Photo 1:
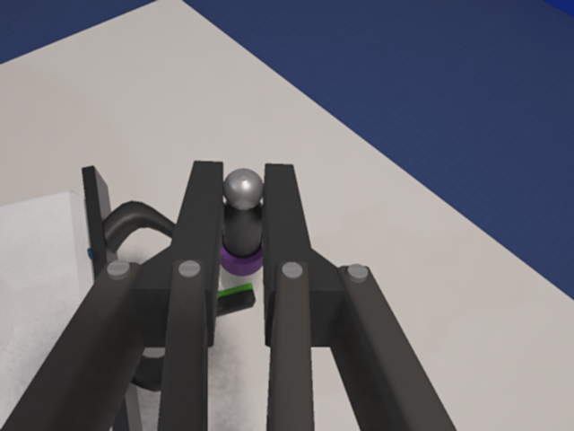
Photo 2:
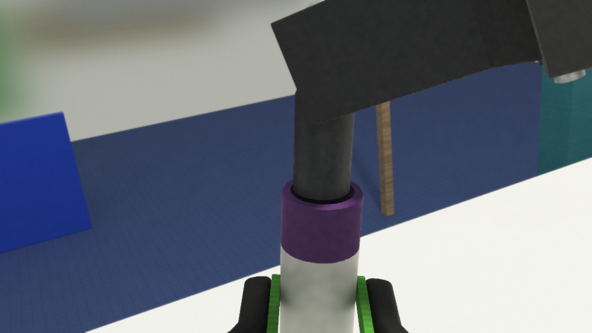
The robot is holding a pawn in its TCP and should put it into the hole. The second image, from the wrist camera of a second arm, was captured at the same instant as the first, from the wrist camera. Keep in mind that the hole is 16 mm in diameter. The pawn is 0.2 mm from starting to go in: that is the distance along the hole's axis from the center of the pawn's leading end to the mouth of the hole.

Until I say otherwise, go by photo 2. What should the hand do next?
It's lined up and straight, so guide it straight in.
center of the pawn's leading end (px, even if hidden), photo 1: (242, 238)
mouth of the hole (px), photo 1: (242, 239)
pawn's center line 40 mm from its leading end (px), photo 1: (243, 188)
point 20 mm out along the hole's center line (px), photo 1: (243, 217)
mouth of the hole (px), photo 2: (322, 190)
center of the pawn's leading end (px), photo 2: (321, 189)
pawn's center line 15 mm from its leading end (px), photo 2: (323, 132)
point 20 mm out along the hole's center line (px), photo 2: (325, 113)
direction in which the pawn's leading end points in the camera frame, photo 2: [-0.02, 0.92, 0.38]
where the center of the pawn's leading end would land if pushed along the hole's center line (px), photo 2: (321, 190)
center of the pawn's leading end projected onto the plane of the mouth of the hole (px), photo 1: (242, 238)
